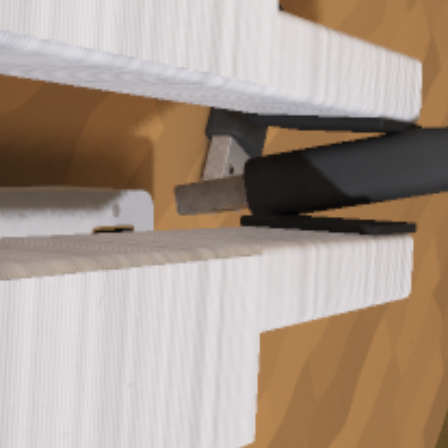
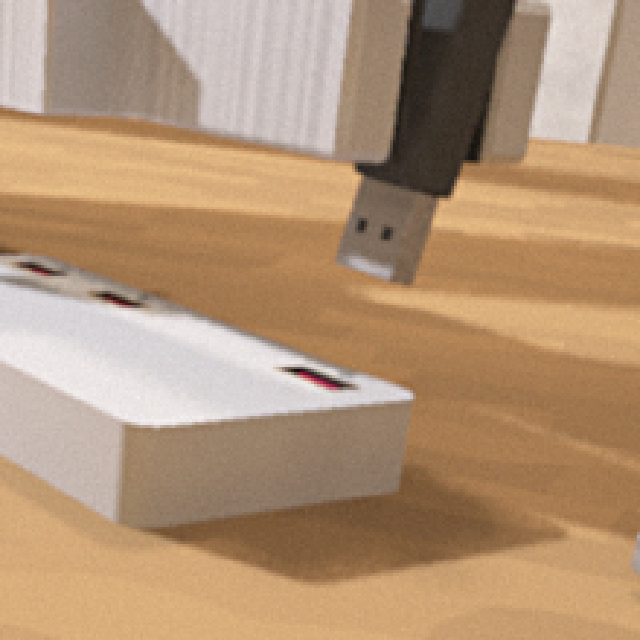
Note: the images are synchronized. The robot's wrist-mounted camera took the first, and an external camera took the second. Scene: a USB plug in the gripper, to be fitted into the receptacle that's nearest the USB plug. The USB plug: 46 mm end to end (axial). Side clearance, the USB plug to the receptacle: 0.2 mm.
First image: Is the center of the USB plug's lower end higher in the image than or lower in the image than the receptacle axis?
higher

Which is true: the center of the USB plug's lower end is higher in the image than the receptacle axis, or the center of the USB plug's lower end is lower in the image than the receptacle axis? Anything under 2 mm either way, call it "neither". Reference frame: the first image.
higher

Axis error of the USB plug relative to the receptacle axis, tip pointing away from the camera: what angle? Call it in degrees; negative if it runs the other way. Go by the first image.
-1

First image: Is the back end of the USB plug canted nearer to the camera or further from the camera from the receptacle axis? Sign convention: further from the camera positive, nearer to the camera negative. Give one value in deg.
1

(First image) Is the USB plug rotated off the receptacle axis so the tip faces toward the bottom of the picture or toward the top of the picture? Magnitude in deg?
12° down

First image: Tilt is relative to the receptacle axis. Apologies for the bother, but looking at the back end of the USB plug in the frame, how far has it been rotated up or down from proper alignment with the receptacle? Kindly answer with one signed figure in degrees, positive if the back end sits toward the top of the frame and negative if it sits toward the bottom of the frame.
+12°

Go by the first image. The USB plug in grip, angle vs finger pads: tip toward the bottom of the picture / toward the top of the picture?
down
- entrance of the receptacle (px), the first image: [112, 244]
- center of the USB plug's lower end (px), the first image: [191, 200]
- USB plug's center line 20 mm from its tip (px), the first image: [310, 181]
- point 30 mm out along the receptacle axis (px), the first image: [284, 258]
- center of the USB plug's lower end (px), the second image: [372, 274]
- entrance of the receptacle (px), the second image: [316, 377]
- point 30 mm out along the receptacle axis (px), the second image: [347, 150]
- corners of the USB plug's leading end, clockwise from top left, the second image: [333, 261], [355, 267], [412, 287], [389, 281]
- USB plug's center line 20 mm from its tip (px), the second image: [420, 124]
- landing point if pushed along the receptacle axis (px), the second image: [357, 373]
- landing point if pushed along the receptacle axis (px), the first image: [114, 195]
